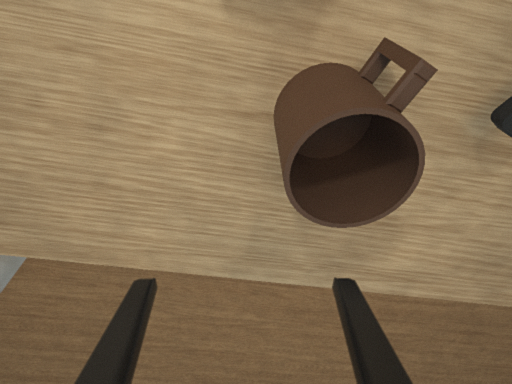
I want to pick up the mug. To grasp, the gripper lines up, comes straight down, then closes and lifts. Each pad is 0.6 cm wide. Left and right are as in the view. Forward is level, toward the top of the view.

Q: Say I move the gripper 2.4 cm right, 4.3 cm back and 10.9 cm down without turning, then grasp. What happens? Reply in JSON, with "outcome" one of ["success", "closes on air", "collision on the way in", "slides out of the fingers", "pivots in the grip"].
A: {"outcome": "collision on the way in"}
